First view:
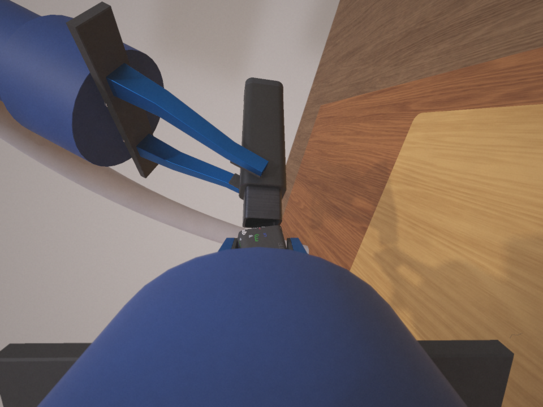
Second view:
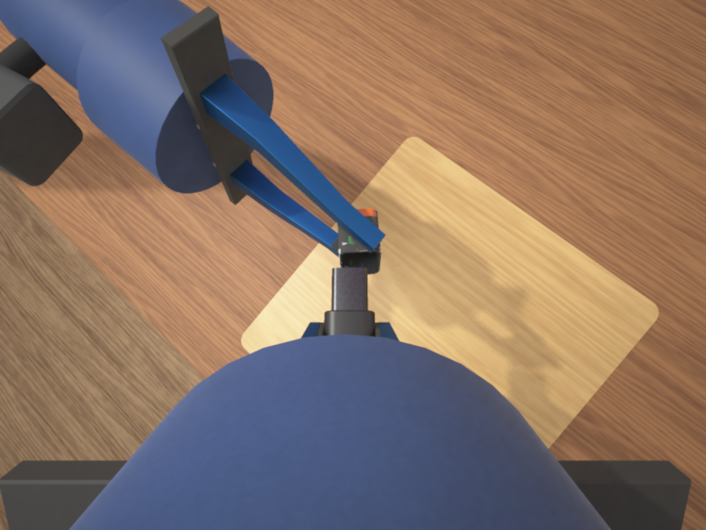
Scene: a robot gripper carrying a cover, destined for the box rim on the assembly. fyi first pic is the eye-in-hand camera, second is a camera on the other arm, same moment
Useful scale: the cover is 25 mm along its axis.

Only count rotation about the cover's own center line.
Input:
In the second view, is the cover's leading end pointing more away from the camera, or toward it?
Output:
toward
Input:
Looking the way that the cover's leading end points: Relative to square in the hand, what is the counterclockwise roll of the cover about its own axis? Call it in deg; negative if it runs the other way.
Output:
-9.6
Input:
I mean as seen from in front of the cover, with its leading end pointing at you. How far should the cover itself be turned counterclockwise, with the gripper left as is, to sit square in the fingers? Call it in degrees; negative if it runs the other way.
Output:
-9.6
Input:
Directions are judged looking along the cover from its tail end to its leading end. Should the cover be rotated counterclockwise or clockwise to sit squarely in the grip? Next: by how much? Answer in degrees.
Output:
counterclockwise, 9.6°
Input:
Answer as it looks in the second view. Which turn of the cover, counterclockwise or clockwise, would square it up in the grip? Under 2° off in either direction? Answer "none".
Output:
clockwise
